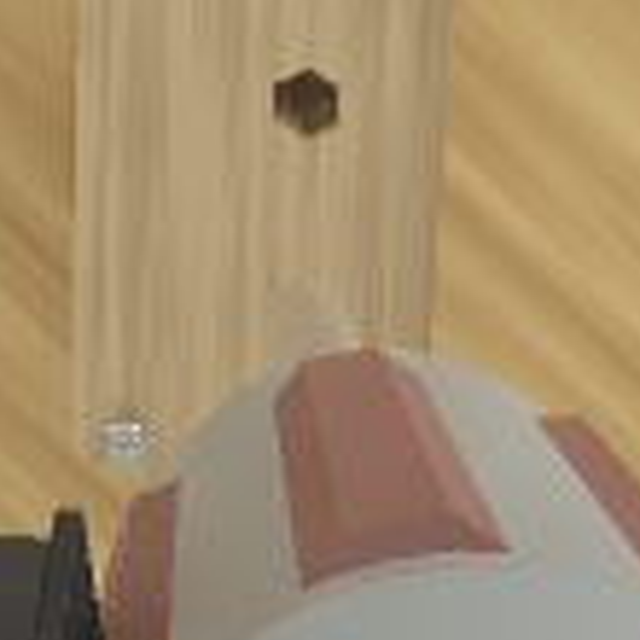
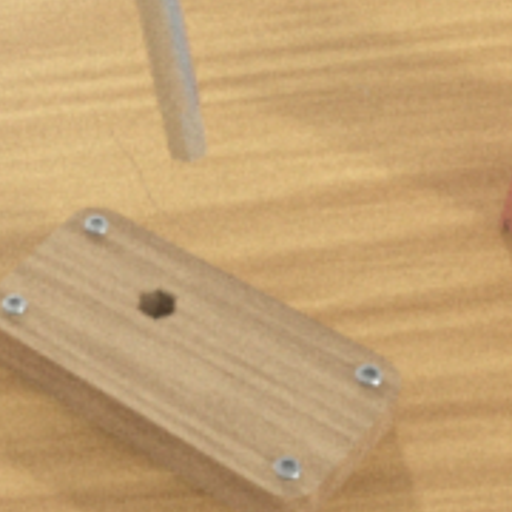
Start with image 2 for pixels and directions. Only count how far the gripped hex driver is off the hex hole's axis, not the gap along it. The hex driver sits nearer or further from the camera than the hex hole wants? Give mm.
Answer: Nearer, 1.4 mm.
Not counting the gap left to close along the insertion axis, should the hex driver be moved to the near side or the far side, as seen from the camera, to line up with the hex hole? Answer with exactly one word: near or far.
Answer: far
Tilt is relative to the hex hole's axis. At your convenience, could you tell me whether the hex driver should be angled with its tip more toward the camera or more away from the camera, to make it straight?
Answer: Away
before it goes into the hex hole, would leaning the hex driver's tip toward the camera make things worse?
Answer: yes
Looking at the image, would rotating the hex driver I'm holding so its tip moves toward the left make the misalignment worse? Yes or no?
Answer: No
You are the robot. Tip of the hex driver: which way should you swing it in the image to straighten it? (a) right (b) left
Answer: b
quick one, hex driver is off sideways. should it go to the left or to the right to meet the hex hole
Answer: to the left
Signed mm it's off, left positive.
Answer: -2.7 mm
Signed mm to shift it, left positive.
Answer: 2.7 mm
